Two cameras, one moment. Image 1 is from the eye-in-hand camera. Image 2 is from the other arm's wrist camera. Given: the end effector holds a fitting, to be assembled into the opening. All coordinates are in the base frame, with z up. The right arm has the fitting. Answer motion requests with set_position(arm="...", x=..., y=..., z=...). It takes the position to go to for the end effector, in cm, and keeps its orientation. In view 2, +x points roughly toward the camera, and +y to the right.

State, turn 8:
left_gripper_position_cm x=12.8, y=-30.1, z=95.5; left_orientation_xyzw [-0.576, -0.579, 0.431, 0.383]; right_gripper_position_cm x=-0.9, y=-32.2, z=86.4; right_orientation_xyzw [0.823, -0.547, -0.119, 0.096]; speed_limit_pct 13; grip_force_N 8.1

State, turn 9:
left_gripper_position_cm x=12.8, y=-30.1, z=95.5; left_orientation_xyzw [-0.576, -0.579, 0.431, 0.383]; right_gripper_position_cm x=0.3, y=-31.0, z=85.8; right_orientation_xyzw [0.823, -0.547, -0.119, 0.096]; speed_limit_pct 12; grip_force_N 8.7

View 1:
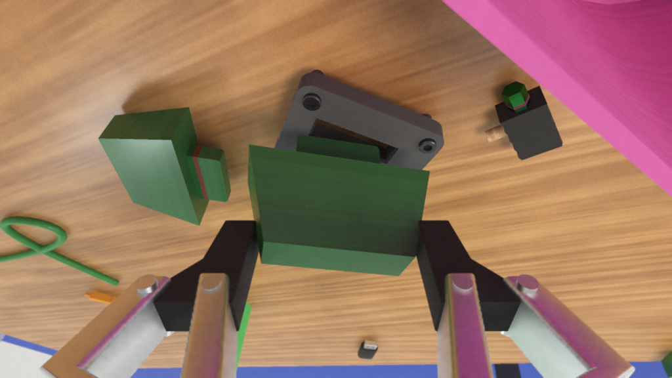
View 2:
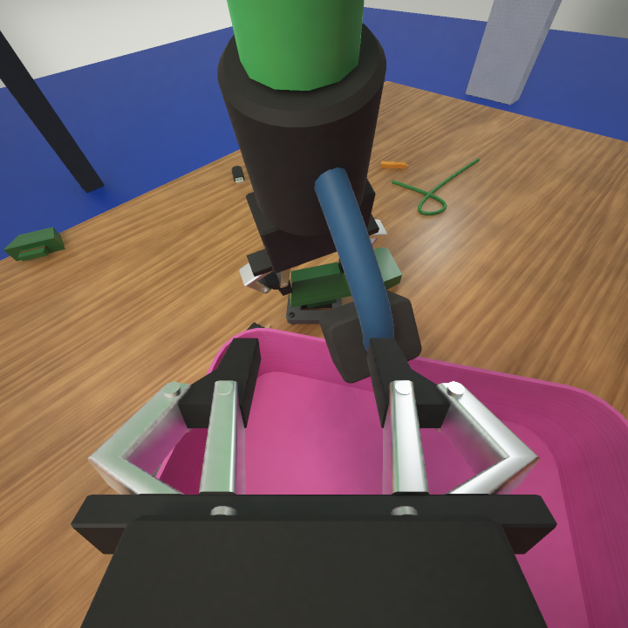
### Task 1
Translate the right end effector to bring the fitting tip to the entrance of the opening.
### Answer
set_position(arm="right", x=0.5, y=-31.5, z=85.5)

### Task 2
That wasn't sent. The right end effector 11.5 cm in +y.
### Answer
set_position(arm="right", x=0.3, y=-19.5, z=85.8)
